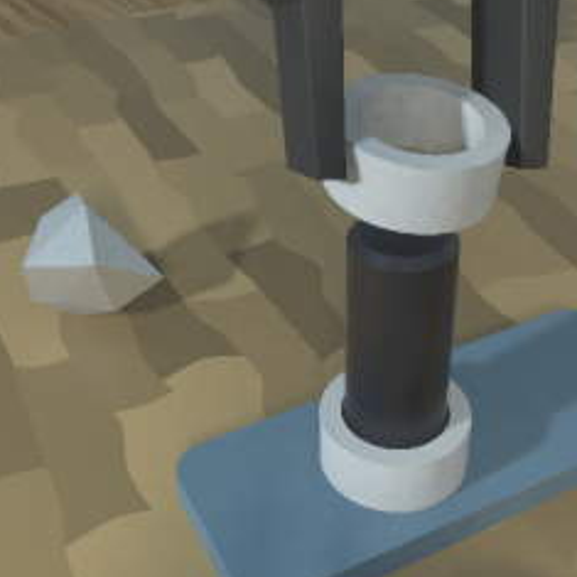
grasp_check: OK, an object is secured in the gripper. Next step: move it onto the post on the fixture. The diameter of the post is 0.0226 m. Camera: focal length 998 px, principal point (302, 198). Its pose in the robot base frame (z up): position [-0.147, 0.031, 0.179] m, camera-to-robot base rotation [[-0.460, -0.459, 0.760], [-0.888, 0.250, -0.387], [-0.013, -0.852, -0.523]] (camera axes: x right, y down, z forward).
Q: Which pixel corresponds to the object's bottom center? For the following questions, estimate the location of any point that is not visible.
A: (407, 181)

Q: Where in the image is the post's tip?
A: (403, 230)

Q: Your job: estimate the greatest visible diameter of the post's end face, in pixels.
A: 94 px

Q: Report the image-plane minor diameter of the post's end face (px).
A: 51 px

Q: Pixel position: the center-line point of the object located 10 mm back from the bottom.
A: (416, 137)

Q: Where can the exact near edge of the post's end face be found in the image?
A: (402, 257)

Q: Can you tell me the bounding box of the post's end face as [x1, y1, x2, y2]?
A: [357, 205, 451, 257]

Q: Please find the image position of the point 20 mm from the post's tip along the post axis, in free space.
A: (408, 141)

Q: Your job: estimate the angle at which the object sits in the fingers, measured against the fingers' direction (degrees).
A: 29 degrees

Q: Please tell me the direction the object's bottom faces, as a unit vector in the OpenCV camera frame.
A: [-0.10, 0.80, 0.59]

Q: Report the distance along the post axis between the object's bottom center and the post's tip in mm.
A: 11 mm

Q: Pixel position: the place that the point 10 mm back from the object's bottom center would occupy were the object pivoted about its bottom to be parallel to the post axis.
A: (409, 135)

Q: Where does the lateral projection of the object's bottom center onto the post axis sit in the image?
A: (406, 183)

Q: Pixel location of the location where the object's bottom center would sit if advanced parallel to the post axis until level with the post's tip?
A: (405, 228)

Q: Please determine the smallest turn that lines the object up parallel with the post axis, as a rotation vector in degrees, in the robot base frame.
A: [-4, 7, 0]

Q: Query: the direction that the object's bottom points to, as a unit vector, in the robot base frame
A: [0.13, 0.06, -0.99]

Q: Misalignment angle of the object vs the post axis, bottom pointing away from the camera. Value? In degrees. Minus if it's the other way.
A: +4

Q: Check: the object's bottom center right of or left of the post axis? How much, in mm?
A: 0 mm

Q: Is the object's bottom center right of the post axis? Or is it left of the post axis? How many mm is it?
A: 0 mm

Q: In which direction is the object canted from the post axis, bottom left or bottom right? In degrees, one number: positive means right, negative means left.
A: -7

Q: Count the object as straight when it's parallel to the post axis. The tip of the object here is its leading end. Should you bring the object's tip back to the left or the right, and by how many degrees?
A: The right, 7°

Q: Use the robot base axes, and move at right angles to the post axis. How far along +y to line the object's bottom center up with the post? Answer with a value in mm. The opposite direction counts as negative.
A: +1
